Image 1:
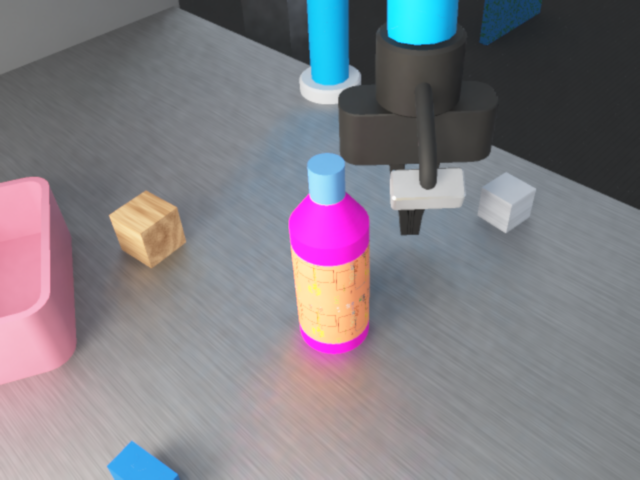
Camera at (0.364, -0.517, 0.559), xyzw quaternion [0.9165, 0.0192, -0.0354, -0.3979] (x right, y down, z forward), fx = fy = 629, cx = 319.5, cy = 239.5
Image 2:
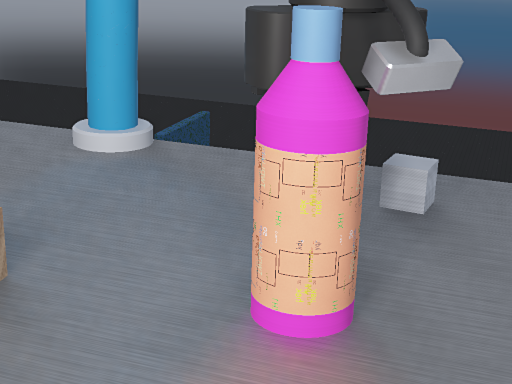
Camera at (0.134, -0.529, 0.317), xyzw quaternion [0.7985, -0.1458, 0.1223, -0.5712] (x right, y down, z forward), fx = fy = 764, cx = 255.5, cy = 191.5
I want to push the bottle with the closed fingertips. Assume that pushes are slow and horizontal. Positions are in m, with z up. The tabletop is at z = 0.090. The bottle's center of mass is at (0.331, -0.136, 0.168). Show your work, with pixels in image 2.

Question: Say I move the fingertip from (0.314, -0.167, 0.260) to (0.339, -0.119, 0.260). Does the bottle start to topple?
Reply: Center of mass: (307, 197)
Path: (313, 51) to (315, 38)
The push is 0.170 m up, and the edge of the base is 0.033 m past the center of mass.
Tipping takes table friction over about 0.2, and most tables have more.
Answer: Yes.
